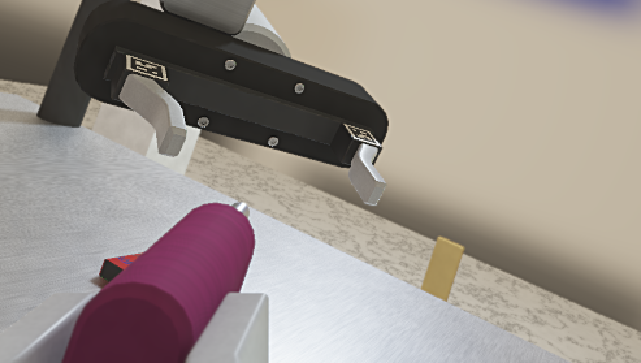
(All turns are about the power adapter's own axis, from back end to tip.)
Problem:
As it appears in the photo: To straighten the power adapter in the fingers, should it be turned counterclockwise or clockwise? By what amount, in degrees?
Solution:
19.4° counterclockwise
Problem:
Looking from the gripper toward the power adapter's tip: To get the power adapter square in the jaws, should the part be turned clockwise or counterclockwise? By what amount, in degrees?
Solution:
19.4° counterclockwise
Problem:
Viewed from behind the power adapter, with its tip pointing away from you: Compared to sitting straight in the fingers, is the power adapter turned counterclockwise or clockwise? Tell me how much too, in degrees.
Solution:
19.4° clockwise
